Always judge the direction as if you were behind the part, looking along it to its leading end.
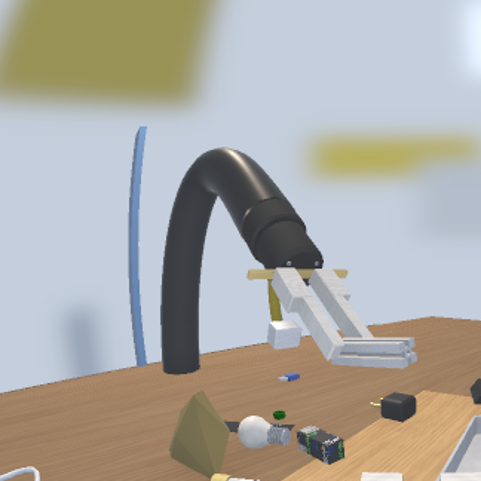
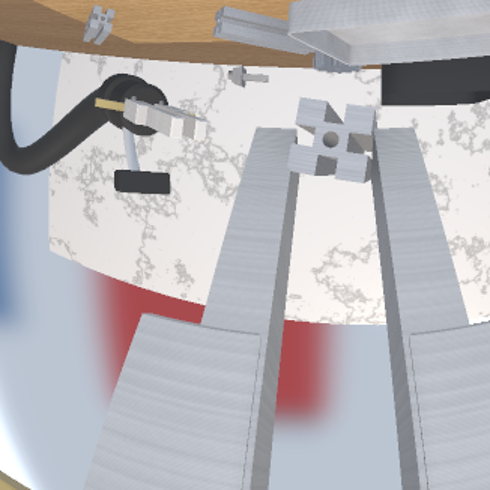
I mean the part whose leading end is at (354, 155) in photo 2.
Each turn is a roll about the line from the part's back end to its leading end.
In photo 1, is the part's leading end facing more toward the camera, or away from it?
Toward
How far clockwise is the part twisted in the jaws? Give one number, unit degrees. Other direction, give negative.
9
